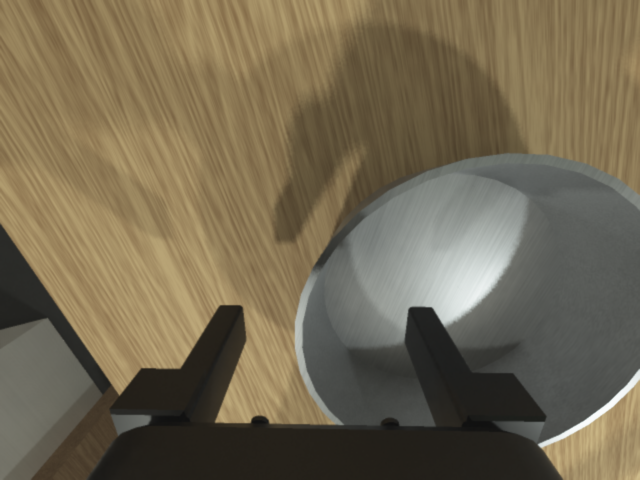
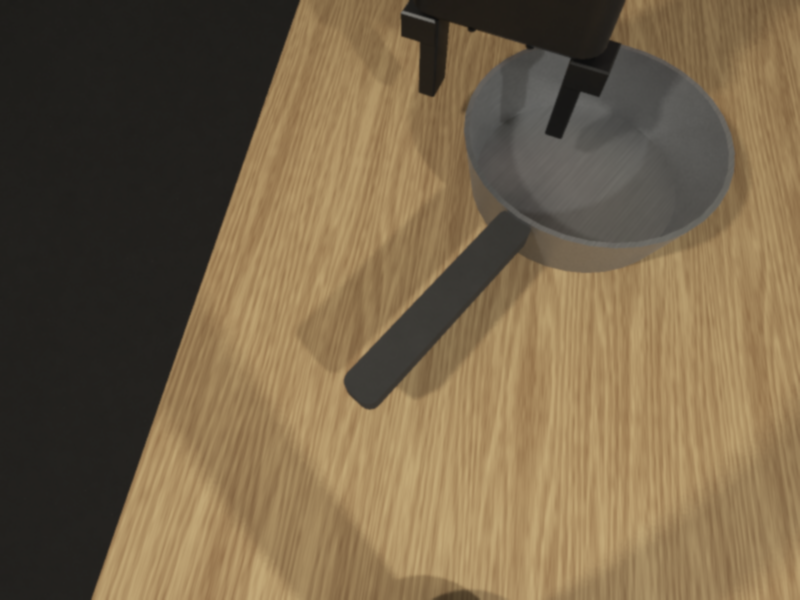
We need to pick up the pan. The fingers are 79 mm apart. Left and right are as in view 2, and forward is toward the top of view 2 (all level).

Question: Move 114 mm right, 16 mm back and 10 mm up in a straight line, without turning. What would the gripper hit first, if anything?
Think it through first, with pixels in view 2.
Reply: Path of the gripper's tip: [493, 105] to [673, 110]
Height above the table: 43 mm to 53 mm
After 28 mm, a finger hits the pan at [480, 82].
Answer: The pan
